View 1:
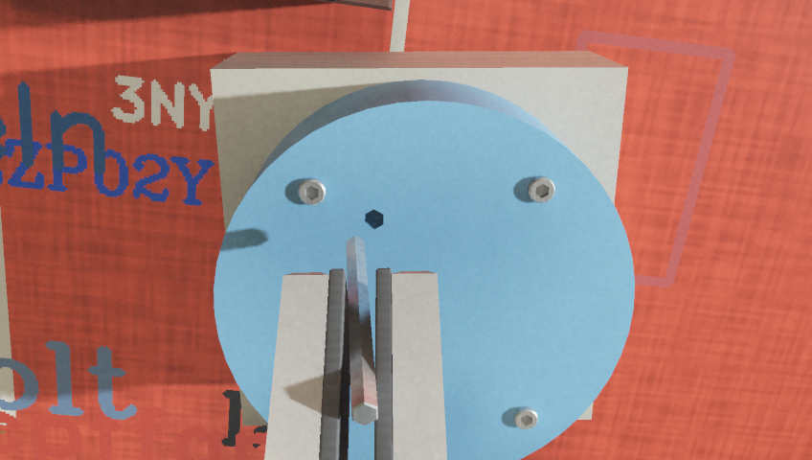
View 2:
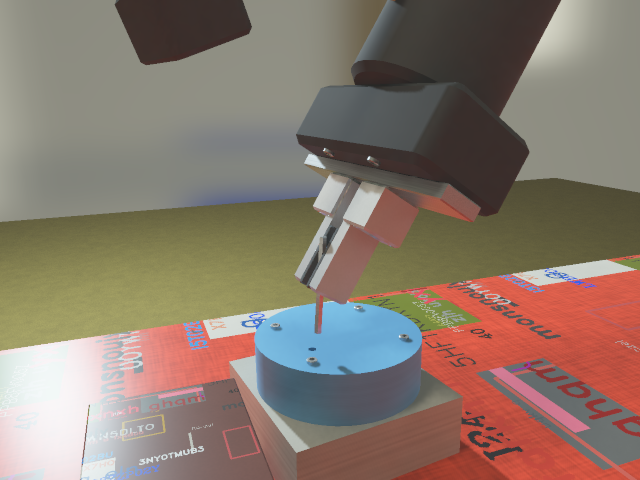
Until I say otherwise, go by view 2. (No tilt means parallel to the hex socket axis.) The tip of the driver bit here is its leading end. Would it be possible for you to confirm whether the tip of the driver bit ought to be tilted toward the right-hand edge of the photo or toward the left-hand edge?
It ought to be tilted toward the right-hand edge.

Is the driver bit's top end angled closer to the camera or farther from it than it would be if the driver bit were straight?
It's angled farther from the camera.

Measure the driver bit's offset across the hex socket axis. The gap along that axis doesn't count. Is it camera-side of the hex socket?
Yes.

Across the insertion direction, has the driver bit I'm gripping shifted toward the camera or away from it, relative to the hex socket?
It has shifted toward the camera.

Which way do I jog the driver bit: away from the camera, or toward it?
away

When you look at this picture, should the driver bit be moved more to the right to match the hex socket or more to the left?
left

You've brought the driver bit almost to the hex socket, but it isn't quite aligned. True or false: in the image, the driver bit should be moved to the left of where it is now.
True
